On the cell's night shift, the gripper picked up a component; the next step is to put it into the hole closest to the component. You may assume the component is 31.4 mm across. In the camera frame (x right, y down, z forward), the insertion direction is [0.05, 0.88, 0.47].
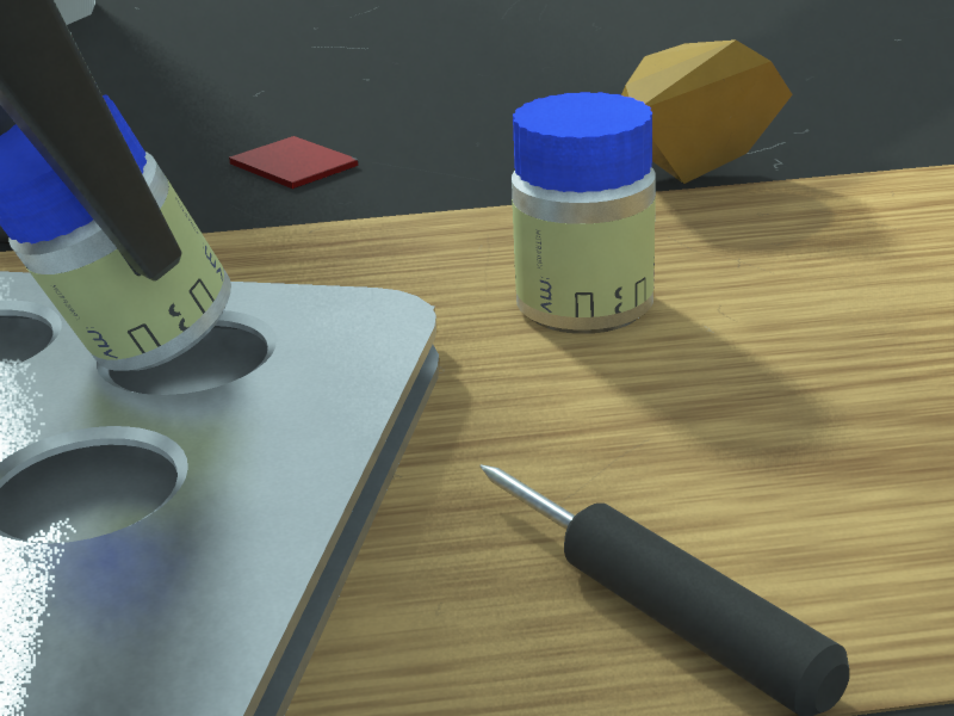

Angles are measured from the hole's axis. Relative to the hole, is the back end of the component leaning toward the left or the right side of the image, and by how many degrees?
Toward the left side, 21 degrees

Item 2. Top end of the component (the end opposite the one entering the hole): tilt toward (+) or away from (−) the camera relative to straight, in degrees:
6°

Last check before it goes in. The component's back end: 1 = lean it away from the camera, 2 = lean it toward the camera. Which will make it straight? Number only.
1

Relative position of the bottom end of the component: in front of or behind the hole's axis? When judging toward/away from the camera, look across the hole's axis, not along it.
Behind

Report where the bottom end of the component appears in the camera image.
(166,323)

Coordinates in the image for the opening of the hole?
(187,349)

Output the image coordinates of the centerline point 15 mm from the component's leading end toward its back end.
(128,267)

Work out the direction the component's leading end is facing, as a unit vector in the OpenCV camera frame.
[0.37, 0.72, 0.59]

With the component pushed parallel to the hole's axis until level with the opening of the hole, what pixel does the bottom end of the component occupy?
(170,346)

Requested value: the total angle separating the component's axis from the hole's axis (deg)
22
